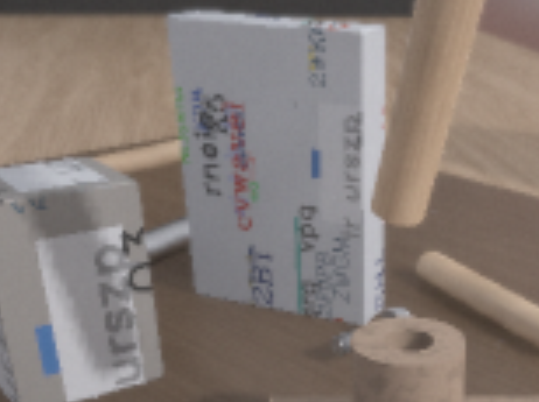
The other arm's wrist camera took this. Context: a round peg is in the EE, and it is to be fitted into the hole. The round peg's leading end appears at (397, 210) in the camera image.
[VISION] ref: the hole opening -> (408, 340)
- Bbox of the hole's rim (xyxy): [383, 329, 434, 351]
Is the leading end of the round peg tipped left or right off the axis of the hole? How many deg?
12 degrees left
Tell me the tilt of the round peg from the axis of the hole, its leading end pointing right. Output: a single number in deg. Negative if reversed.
-12
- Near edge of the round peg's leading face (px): (395, 225)
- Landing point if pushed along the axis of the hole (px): (395, 343)
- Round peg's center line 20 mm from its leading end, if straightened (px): (398, 102)
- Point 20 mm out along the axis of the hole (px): (410, 249)
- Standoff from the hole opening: 28.5 mm
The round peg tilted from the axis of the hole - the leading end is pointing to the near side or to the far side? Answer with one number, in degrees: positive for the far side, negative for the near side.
15
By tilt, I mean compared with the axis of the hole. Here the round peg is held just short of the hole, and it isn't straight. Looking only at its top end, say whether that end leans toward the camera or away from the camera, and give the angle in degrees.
Toward the camera, 15°
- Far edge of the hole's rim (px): (408, 329)
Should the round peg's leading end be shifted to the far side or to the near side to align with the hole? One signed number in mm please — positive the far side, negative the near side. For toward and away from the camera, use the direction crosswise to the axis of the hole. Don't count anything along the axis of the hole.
1.7
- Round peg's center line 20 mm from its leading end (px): (421, 115)
